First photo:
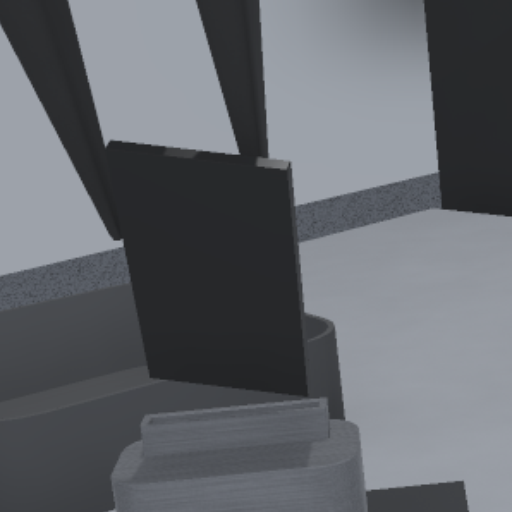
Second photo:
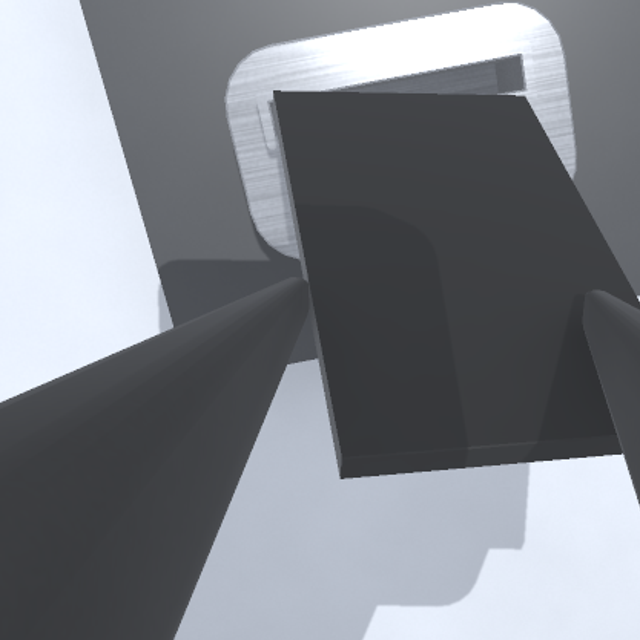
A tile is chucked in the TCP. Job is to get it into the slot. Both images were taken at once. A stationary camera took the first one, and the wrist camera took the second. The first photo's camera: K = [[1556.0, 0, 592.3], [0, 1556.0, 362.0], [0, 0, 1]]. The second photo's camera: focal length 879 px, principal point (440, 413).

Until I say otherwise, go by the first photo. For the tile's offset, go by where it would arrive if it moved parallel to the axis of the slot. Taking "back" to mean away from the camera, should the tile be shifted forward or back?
back
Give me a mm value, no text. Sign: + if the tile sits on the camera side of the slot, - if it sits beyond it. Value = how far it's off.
1.3
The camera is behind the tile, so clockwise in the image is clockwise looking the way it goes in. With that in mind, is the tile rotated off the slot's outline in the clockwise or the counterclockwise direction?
It's rotated off in the clockwise direction.
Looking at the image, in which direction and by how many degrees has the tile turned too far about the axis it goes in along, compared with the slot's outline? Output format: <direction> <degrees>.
clockwise 13
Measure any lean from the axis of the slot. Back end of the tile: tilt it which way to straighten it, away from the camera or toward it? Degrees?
Away from the camera, 30°
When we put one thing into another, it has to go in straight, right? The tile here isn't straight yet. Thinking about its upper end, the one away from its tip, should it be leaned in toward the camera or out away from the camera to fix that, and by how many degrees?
Out away from the camera, 30 degrees.
